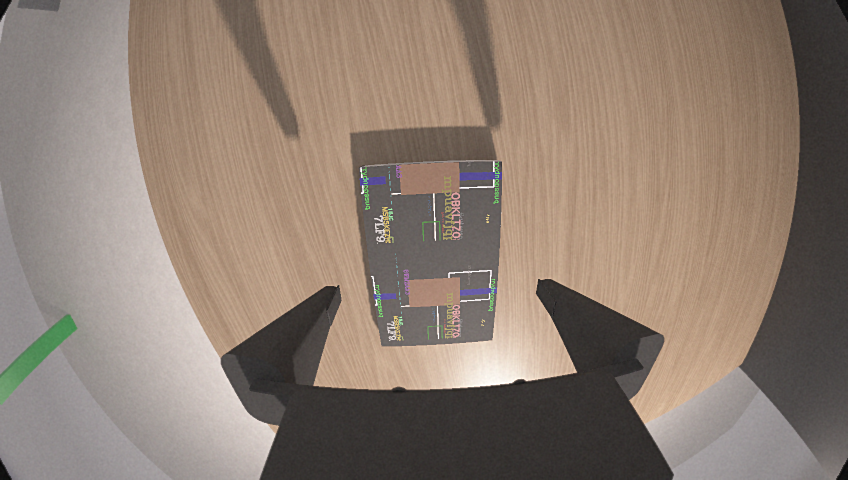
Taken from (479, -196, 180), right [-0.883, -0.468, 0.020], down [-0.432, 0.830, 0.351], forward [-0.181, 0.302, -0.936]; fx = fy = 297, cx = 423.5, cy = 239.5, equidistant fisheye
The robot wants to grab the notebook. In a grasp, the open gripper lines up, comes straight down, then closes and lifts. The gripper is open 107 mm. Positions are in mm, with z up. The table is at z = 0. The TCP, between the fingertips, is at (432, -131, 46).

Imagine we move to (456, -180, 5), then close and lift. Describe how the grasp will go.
It's held firmly, and lifts cleanly.

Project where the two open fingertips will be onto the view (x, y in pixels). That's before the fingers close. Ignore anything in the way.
(350, 179) and (524, 176)

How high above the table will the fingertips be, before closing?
5 mm
